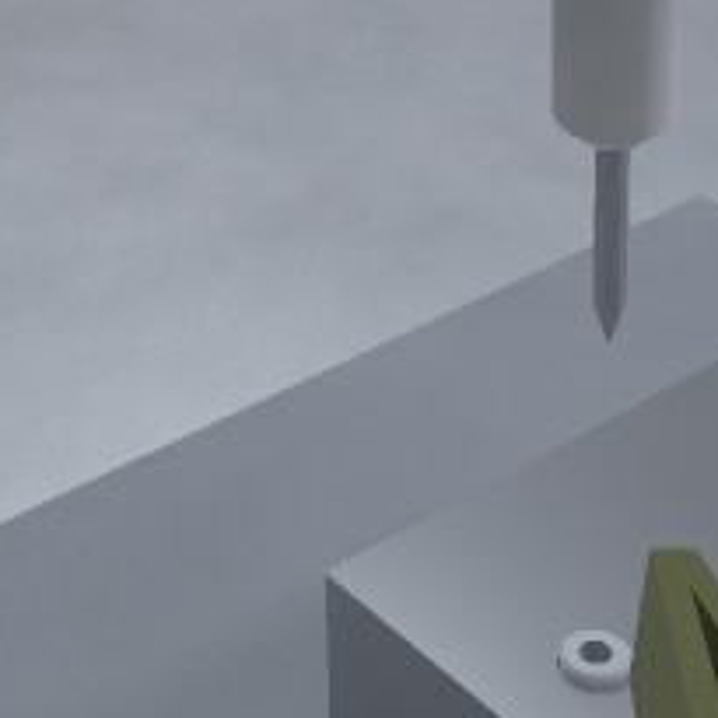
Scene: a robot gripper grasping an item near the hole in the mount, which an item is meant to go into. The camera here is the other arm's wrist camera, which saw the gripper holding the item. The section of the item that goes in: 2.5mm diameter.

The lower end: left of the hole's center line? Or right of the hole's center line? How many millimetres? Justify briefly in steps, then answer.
Lower end at (608, 340), hole at (595, 652)
Gap along the axis ≈ 31.4 mm
Pushed straight in, it lands at (595, 656)
Its miss has a component of 0.5 px right
Scale that way ≈ 12.09 px/mm
Offset = 0.5 / 12.09 = 0.0 mm
Answer: 0.0 mm

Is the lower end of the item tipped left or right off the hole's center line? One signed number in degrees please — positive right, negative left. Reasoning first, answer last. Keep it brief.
Lower end at (608, 340)
20 mm back along its center line: (613, 127)
If it were straight, that would be at (618, 109)
The difference has a component of 4.2 px left
At about 13.99 px/mm, that's 4.2 / 13.99 = 0.3 mm
Its upper end leans asin(0.3 / 20) = 1° that way, so its lower end points right
Answer: 1

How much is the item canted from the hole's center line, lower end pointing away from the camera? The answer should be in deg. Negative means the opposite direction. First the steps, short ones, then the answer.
Lower end at (608, 340)
20 mm back along its center line: (613, 127)
If it were straight, that would be at (618, 109)
The difference has a component of 16.2 px closer to the camera
At about 6.25 px/mm, that's 16.2 / 6.25 = 2.6 mm
Its upper end leans asin(2.6 / 20) = 7° that way, so its lower end points farther from the camera
Answer: 7

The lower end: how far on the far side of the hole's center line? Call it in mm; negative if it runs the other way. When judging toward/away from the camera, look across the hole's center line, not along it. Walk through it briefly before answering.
Lower end at (608, 340), hole at (595, 652)
Gap along the axis ≈ 31.4 mm
Pushed straight in, it lands at (595, 656)
Its miss has a component of 3.9 px closer to the camera
Scale that way ≈ 8.28 px/mm
Offset = 3.9 / 8.28 = 0.5 mm
Answer: -0.5
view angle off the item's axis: 49°
